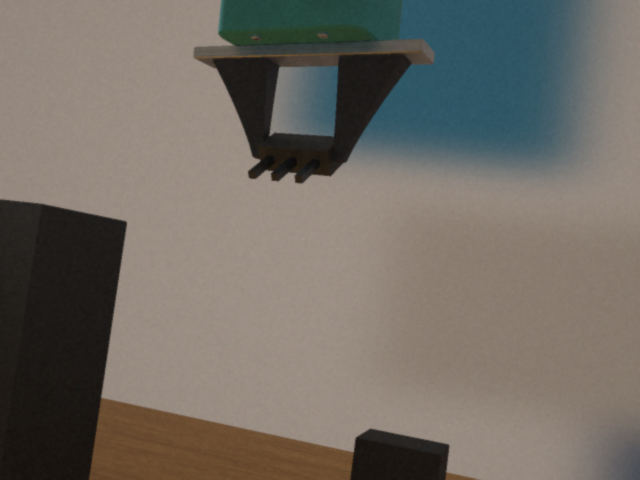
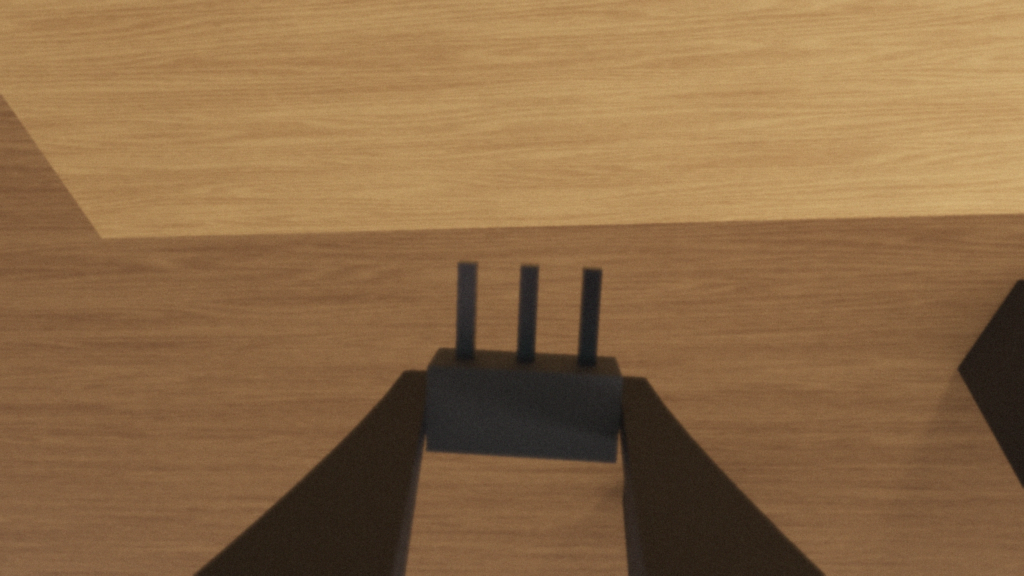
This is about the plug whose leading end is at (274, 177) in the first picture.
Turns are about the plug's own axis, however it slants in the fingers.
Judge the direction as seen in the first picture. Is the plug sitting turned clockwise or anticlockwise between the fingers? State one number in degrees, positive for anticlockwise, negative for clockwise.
-2
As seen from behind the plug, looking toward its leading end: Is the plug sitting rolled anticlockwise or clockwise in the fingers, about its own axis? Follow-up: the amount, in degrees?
anticlockwise, 2°
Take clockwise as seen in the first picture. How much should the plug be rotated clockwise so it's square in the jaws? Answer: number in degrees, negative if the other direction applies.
-2
